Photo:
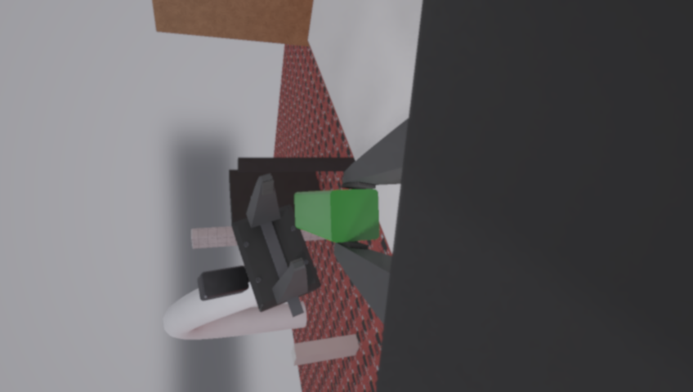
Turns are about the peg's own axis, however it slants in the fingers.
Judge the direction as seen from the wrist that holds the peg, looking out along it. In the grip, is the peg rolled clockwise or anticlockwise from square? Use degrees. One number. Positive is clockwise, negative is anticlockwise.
-9
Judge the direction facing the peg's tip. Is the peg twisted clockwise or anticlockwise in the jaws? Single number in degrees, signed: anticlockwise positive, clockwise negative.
-9
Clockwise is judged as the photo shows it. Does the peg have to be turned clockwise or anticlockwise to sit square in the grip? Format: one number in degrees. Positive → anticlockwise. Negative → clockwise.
-9
